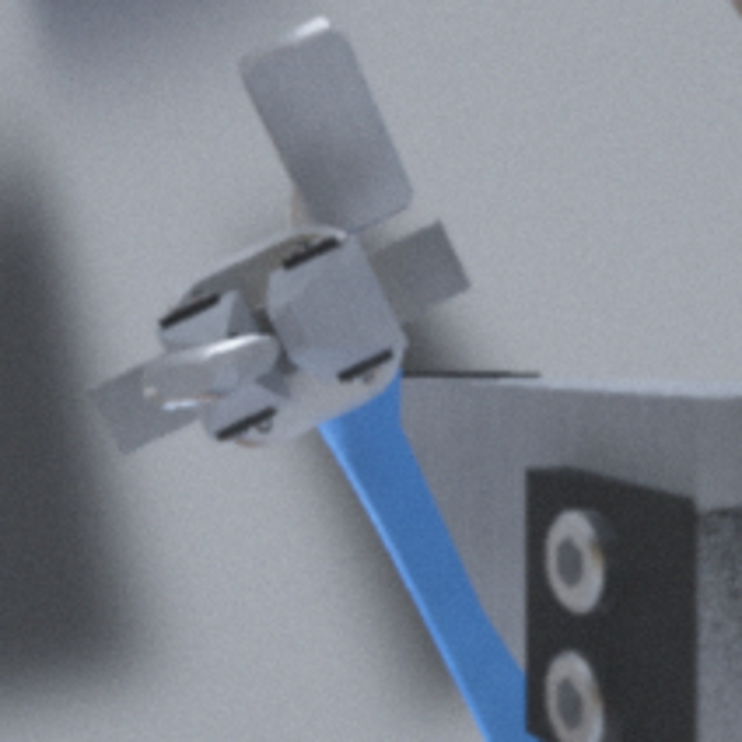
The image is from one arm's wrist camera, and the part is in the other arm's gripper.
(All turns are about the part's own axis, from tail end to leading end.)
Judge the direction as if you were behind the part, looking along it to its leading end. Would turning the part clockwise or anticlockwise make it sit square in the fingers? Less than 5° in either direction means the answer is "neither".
clockwise

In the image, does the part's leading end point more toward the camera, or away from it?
toward

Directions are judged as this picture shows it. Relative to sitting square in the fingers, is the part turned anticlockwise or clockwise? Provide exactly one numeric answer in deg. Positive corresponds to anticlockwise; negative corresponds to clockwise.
-17
